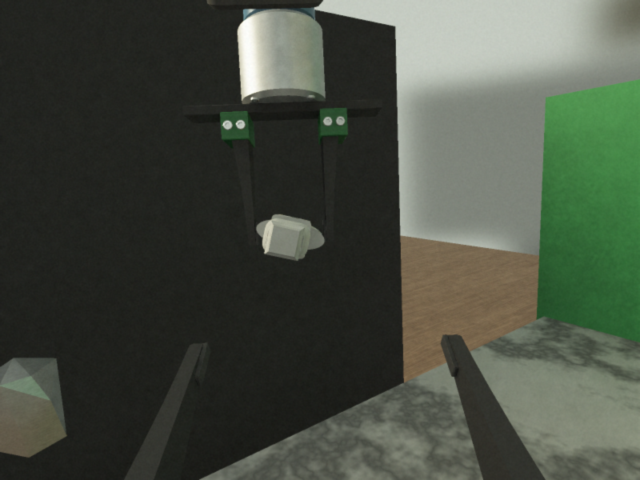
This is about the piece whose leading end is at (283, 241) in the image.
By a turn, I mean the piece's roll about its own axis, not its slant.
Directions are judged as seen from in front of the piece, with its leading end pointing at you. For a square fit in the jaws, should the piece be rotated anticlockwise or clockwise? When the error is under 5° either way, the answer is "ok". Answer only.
Anticlockwise
